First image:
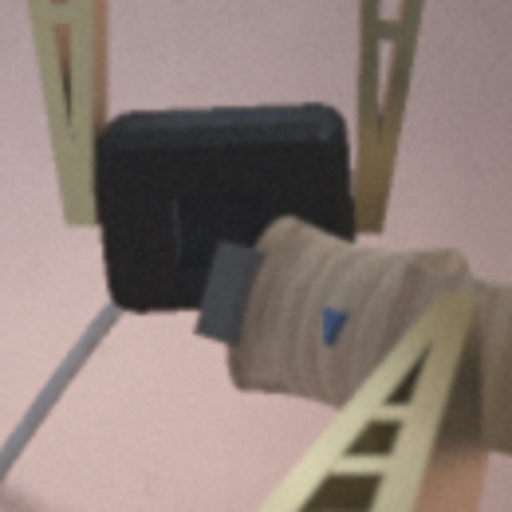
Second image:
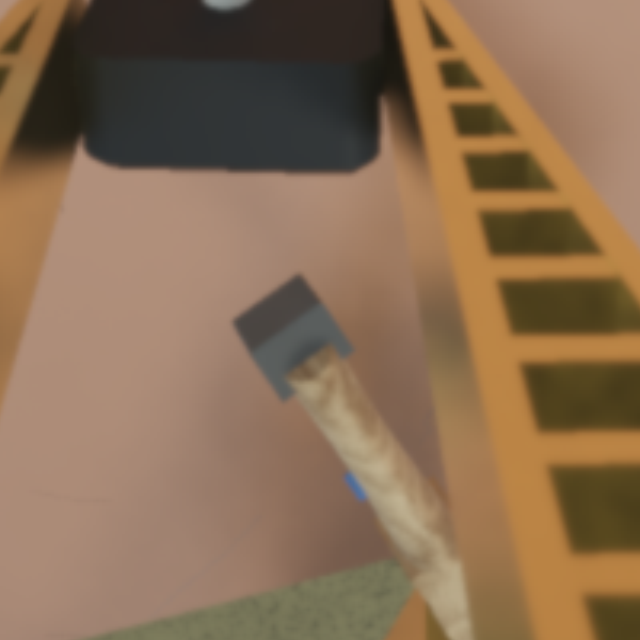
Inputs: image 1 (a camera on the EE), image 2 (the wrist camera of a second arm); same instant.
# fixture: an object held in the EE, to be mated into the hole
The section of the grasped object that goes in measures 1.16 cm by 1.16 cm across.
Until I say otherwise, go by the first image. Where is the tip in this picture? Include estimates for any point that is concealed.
[246, 298]
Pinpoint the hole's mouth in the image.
[220, 235]
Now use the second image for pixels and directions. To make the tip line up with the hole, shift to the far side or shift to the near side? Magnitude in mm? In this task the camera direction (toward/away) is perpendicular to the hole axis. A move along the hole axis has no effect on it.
Far side, 0.6 mm
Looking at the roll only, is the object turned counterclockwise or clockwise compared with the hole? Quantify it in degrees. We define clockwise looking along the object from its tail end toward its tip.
Clockwise, 24.4 deg
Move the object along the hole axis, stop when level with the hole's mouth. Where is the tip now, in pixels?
[268, 113]
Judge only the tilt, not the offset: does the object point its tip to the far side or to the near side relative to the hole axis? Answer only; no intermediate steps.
Far side
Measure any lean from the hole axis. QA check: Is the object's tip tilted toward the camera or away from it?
The tip is tilted 10.1° away from the camera.
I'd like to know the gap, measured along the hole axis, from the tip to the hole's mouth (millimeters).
31.0 mm
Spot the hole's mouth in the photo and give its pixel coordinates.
[232, 112]
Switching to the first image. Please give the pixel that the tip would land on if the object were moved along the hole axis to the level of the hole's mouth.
[253, 233]
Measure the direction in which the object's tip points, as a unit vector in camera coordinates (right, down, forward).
[-0.67, -0.14, 0.73]
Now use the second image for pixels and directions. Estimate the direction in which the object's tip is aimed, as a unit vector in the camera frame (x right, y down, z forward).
[-0.51, -0.81, -0.28]
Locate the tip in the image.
[275, 311]
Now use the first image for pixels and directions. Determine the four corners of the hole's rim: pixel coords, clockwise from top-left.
[172, 196], [260, 192], [267, 273], [180, 279]
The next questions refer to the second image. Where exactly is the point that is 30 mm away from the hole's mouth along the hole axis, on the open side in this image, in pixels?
[241, 304]
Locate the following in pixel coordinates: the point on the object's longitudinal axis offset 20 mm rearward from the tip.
[350, 421]
